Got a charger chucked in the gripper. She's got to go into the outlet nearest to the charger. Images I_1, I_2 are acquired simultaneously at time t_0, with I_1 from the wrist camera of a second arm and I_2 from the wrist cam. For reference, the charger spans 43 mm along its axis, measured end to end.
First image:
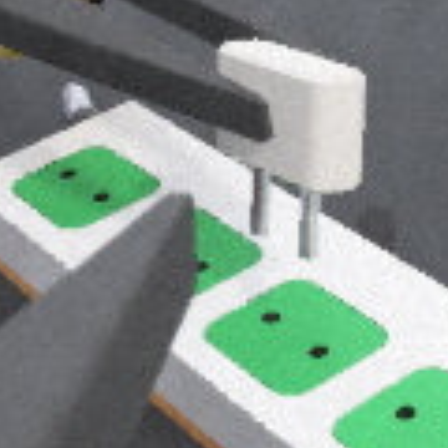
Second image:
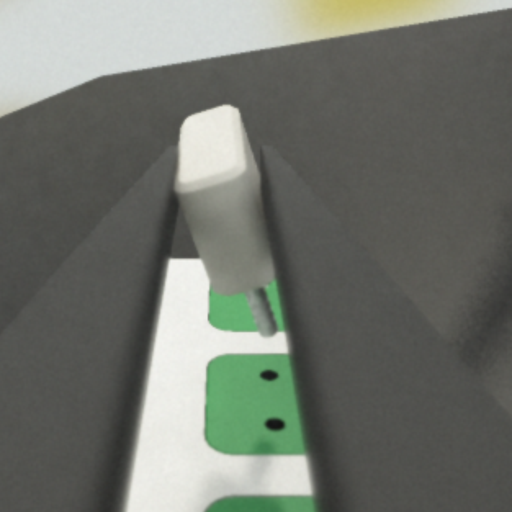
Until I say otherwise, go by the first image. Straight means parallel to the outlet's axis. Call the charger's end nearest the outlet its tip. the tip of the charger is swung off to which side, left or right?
left
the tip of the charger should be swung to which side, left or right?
right
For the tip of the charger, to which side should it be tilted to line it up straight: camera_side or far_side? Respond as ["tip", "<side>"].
["tip", "far_side"]
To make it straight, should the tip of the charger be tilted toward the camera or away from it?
The tip should be tilted 14° away from the camera.
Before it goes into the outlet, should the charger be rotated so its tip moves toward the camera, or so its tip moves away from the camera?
It should be rotated so its tip moves away from the camera.
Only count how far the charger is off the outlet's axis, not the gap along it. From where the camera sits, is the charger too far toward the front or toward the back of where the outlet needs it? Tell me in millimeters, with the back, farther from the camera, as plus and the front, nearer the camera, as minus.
+0.9 mm
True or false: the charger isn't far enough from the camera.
False
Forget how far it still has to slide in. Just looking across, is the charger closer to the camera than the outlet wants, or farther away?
farther away
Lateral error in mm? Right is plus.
1.5 mm
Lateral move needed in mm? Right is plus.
-1.5 mm
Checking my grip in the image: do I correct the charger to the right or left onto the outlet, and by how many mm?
Left, 1.5 mm
